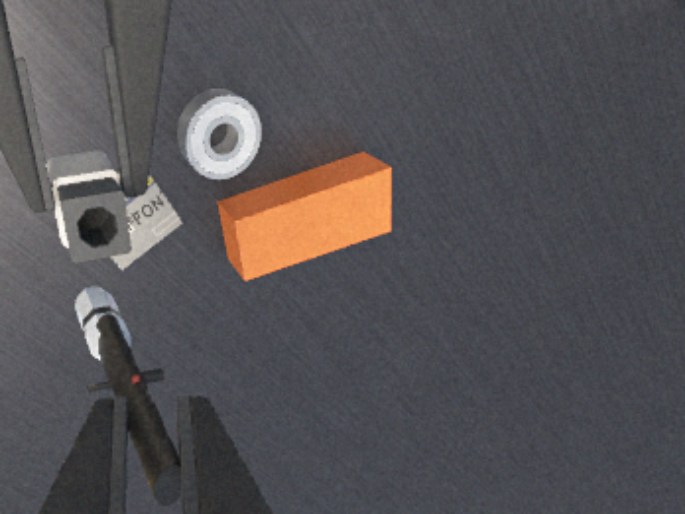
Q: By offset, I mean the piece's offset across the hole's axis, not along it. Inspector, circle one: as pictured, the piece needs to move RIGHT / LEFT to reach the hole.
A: Right
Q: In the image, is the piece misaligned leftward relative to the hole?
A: Yes
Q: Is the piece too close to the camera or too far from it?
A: Too far
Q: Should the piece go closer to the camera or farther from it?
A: Closer
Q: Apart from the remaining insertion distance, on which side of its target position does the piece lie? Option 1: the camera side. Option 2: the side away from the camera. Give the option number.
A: 2
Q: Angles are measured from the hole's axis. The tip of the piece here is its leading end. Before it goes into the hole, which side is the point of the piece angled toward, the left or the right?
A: It's angled toward the left.
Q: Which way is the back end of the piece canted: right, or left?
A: It's canted right.
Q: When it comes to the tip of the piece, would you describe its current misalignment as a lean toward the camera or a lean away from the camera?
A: Toward
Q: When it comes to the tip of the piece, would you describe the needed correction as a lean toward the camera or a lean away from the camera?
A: Away
